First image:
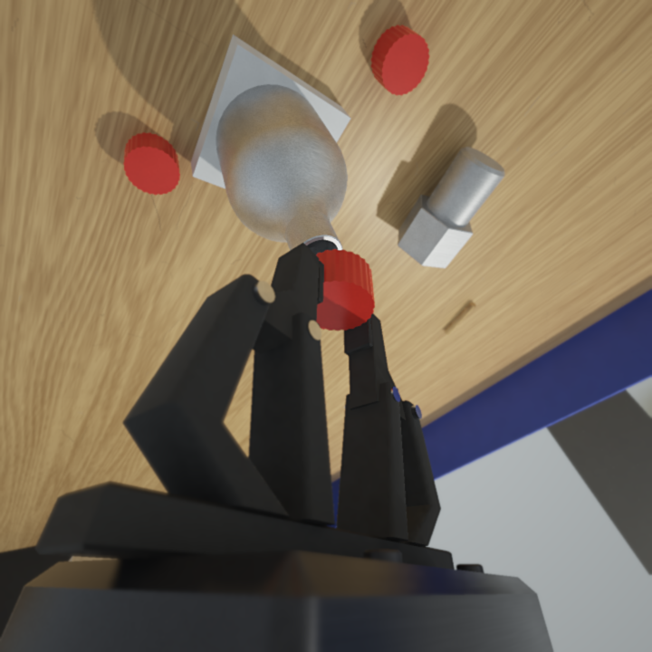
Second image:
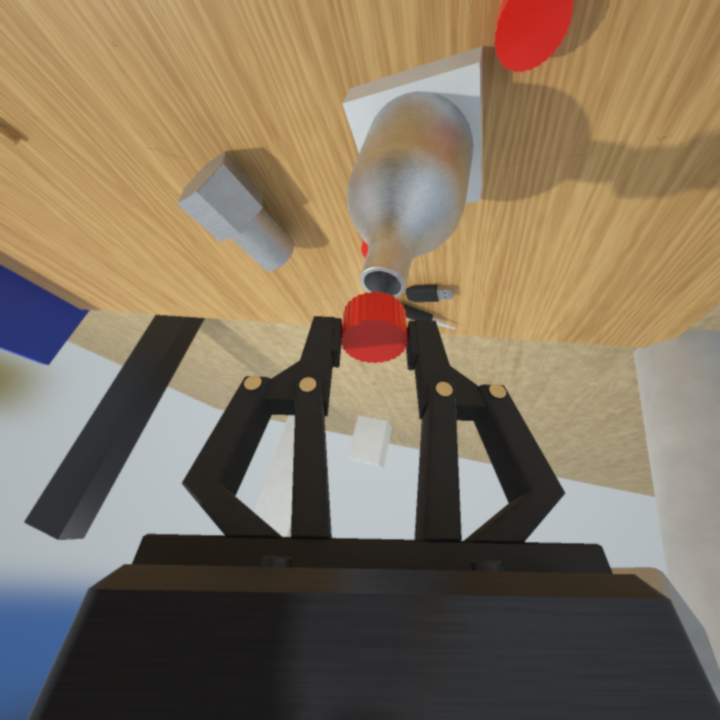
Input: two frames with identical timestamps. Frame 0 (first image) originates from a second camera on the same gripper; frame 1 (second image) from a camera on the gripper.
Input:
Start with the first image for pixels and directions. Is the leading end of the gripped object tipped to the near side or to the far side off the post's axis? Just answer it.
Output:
far side
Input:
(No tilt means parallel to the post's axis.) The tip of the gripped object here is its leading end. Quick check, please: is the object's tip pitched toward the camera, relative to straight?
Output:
No
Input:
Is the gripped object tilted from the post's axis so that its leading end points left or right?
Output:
right
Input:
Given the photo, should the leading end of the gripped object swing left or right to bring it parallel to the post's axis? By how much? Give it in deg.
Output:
17° left
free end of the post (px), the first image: (318, 256)
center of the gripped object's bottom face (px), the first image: (336, 277)
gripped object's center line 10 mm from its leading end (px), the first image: (336, 299)
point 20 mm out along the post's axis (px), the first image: (336, 297)
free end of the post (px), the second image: (382, 284)
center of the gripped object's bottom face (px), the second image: (374, 315)
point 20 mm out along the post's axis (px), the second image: (370, 328)
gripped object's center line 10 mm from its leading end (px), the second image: (374, 335)
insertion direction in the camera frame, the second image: [0.24, -0.88, 0.41]
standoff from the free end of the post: 0.013 m
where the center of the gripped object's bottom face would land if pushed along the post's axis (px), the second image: (381, 288)
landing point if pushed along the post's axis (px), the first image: (325, 251)
